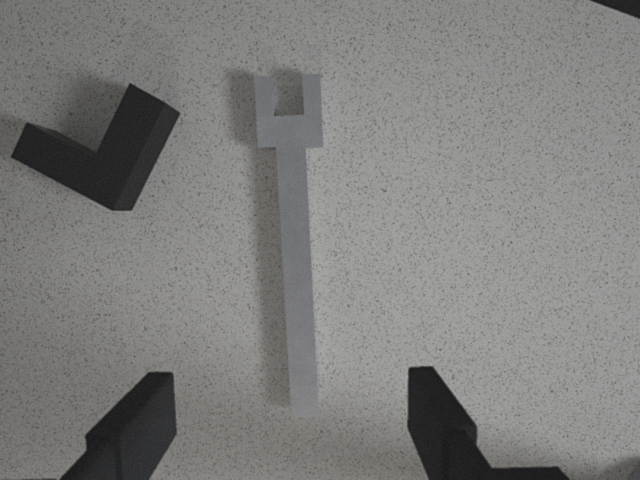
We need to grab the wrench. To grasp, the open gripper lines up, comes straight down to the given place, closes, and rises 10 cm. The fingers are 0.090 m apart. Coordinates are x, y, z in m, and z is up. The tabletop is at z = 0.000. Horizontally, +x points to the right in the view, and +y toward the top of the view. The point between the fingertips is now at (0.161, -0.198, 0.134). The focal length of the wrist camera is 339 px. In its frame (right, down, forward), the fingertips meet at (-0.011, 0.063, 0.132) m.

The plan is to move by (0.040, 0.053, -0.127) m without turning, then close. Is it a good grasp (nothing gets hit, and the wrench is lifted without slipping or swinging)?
No

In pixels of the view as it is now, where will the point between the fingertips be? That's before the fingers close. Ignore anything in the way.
(356, 236)

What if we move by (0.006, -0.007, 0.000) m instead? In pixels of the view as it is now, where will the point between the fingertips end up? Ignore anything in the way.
(307, 417)

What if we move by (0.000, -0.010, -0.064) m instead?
(299, 354)

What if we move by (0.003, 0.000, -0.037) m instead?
(302, 358)

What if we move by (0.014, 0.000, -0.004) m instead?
(328, 394)

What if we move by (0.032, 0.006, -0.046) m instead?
(359, 339)

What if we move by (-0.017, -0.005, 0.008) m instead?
(245, 427)

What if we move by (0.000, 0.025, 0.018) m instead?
(287, 359)

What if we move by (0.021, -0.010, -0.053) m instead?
(336, 363)
